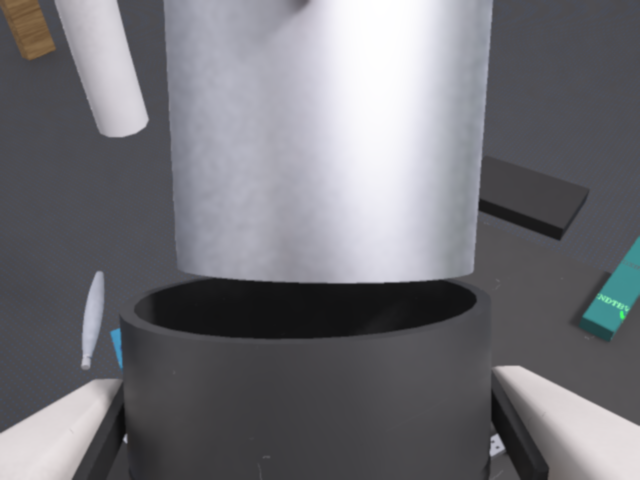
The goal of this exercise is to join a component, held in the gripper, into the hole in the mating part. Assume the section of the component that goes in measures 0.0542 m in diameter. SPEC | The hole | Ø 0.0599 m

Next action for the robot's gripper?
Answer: Tilt the component's back end 2 degrees left and 3 degrees to the near side, pivoting on its leading end. Move the component 3.5 mm left and 4.4 mm to the near side. Then push it straight in.
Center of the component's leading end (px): (324, 266)
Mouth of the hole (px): (306, 294)
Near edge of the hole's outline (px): (303, 338)
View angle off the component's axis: 85 degrees
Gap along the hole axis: 4.5 mm
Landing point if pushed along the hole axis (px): (325, 289)
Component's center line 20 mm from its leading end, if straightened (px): (322, 159)
